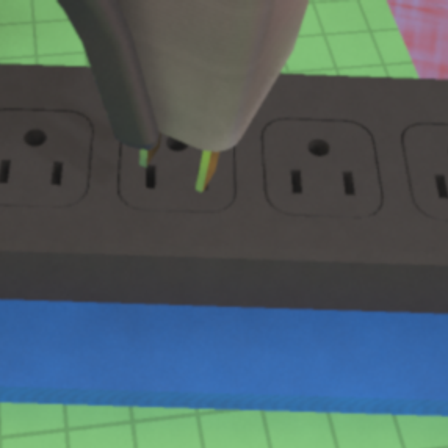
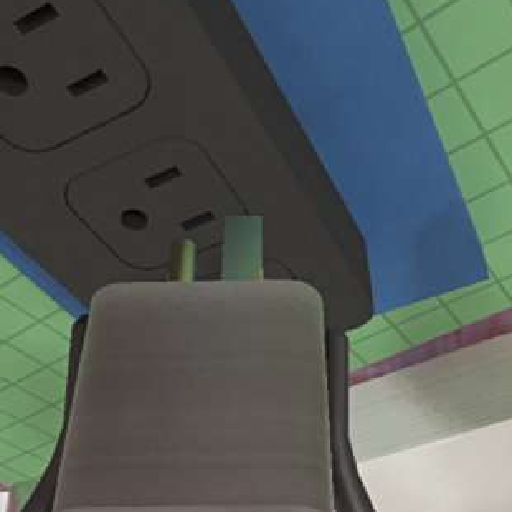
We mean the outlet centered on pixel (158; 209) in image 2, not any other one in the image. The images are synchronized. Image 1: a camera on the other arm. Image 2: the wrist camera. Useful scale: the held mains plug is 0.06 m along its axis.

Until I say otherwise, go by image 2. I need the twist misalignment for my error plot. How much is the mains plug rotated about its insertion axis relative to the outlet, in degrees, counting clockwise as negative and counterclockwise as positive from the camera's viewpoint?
-25°
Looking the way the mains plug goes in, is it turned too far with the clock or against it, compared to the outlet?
With it
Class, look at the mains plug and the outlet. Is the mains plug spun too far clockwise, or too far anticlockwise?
clockwise
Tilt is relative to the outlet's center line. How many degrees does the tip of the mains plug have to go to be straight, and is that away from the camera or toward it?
2°, toward the camera
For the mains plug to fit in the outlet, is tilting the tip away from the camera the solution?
No
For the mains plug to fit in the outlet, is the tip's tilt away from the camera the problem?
Yes
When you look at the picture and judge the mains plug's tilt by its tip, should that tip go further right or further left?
The tip should go further left.
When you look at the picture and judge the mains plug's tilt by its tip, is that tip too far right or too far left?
The tip is too far right.
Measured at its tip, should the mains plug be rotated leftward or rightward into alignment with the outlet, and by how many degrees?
Leftward, 2°
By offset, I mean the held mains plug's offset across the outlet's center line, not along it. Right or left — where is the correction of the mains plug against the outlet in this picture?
Left
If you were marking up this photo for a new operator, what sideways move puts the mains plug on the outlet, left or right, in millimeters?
Left, 11.1 mm
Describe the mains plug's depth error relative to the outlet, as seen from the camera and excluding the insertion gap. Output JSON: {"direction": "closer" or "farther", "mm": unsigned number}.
{"direction": "closer", "mm": 9.1}
